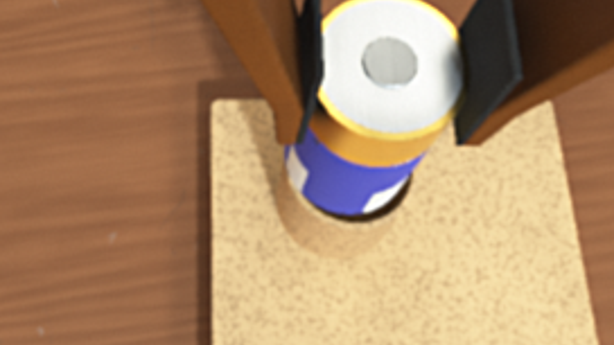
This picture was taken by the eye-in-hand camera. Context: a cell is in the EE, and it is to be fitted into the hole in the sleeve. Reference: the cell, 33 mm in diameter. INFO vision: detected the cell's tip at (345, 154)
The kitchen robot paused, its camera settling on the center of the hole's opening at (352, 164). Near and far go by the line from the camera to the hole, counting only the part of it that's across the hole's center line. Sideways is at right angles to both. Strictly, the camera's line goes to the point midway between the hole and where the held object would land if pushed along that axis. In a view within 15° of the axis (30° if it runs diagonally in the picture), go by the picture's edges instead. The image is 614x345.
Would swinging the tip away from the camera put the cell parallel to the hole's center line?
no
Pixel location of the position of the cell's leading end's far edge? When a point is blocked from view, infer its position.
(368, 103)
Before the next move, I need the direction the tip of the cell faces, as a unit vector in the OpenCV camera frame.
[0.02, 0.39, 0.92]
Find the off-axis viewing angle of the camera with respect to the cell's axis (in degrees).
20
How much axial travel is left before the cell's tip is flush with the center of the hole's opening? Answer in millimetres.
7.9 mm
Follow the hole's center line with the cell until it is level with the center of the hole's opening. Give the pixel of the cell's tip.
(340, 163)
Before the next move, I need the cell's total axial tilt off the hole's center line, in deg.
2
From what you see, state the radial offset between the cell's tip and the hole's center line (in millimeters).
3.1
